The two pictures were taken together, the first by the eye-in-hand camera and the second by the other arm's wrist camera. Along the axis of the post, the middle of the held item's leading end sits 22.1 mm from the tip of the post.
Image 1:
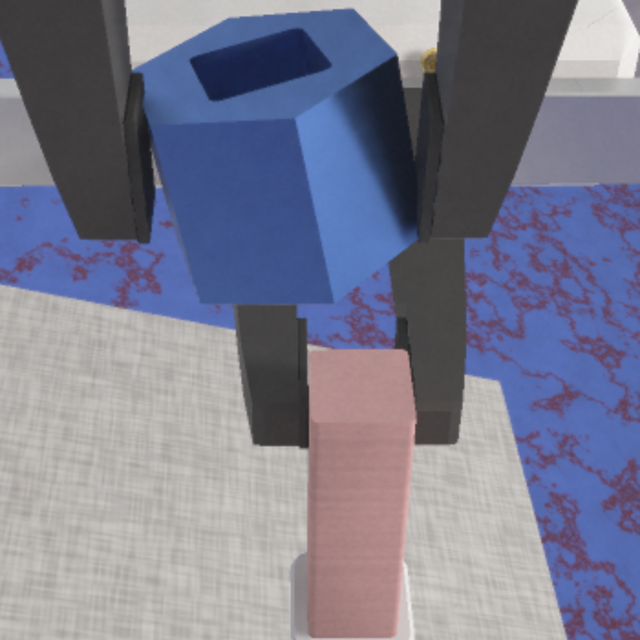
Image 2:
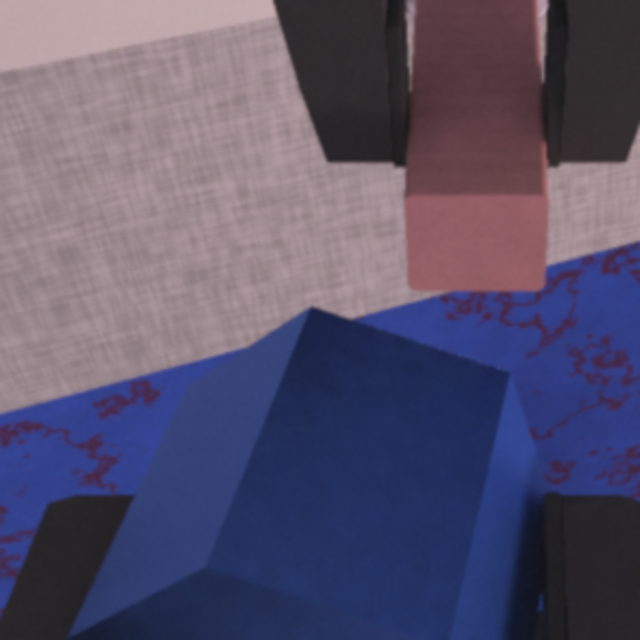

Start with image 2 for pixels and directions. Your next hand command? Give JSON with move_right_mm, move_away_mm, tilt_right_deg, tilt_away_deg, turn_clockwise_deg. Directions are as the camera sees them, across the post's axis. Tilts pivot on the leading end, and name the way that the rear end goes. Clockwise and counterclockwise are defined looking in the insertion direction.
{"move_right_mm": 8.1, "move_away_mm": 1.0, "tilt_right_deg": 11, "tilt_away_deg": 5, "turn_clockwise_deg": 15}

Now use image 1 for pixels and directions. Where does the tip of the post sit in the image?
(361, 384)

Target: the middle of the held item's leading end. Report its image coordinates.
(297, 237)

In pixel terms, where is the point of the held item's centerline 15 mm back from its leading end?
(271, 122)

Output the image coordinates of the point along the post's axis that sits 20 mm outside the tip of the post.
(367, 258)

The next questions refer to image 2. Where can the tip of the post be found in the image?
(476, 244)

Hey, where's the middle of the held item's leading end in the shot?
(372, 444)

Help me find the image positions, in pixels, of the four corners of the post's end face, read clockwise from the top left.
(403, 195), (549, 195), (544, 290), (408, 290)

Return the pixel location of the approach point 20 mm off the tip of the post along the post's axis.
(476, 431)

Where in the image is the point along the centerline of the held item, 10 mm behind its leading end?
(338, 553)

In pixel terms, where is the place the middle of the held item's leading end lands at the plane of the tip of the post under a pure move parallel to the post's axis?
(386, 234)

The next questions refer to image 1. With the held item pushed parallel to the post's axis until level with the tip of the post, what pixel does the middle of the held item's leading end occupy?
(296, 377)
